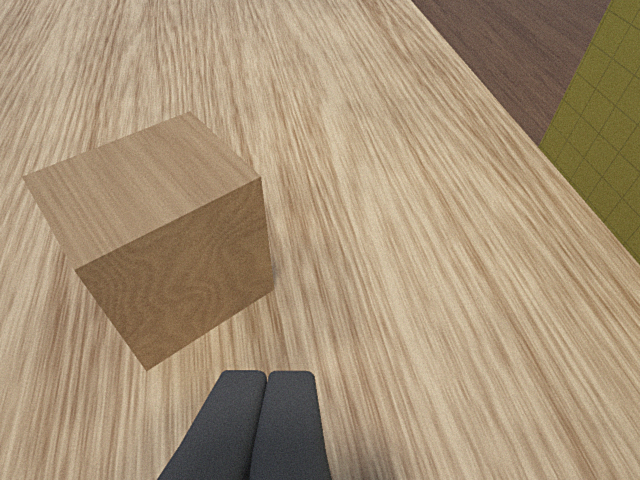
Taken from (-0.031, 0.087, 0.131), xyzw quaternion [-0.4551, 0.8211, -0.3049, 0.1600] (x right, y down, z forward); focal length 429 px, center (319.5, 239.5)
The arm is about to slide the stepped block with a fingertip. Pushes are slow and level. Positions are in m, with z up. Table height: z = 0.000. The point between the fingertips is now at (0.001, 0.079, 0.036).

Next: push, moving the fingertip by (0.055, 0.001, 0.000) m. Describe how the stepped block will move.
It slides along with almost no turn.

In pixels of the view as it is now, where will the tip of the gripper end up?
(173, 249)

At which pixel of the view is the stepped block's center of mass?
(157, 232)

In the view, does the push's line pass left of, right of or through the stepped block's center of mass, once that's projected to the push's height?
Through it
